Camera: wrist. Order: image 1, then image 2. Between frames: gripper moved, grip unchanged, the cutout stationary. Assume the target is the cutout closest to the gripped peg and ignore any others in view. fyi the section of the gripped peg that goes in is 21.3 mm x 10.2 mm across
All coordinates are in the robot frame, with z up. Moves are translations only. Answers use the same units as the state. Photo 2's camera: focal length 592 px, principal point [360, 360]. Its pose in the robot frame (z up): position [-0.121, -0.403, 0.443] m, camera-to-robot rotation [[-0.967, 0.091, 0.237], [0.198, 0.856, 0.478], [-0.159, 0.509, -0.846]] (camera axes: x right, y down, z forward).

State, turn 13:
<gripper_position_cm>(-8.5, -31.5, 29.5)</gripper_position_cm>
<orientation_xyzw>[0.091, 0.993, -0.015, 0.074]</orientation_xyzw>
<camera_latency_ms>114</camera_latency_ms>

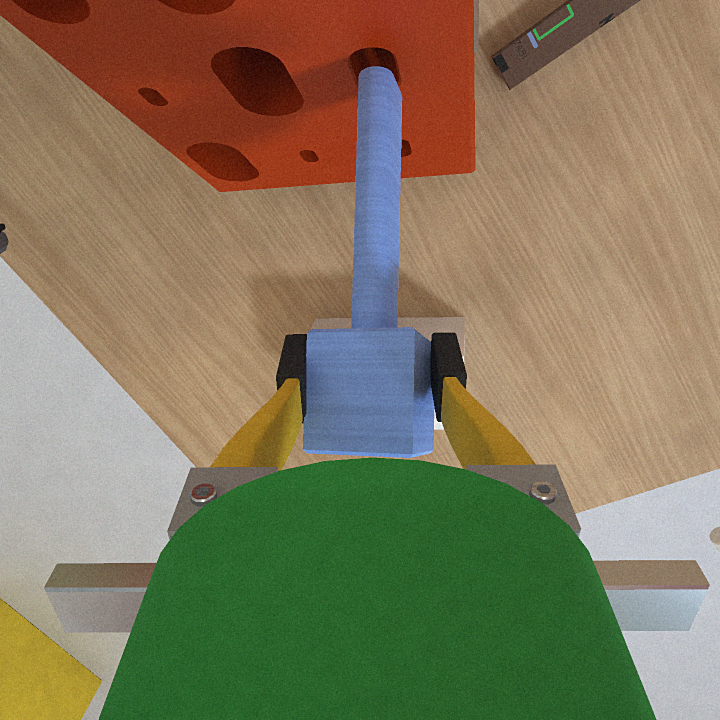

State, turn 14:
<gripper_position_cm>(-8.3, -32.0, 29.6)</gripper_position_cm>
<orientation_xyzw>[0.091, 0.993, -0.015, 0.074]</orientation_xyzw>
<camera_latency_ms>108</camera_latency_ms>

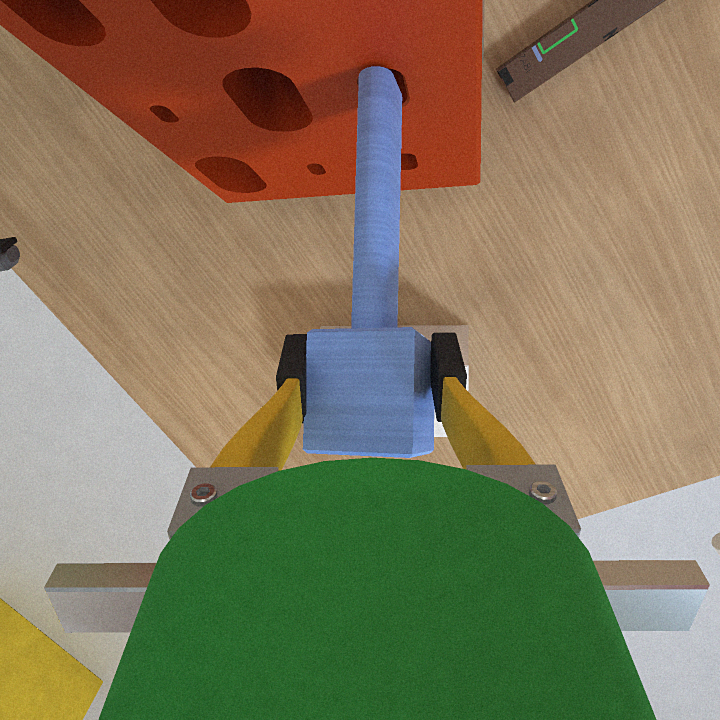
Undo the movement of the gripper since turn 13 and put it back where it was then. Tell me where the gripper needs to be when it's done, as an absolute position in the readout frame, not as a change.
(-8.5, -31.5, 29.5)
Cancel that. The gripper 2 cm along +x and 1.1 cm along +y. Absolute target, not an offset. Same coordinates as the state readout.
(-6.3, -30.9, 29.6)
